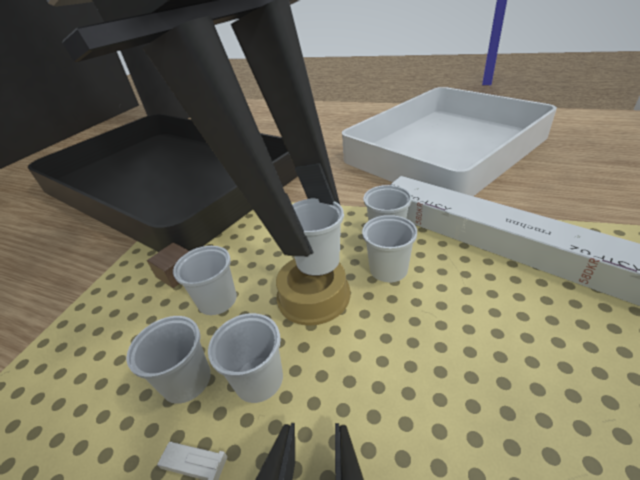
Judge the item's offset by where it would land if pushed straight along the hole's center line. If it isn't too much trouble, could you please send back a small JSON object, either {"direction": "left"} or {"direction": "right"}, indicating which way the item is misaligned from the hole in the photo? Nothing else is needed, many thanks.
{"direction": "right"}
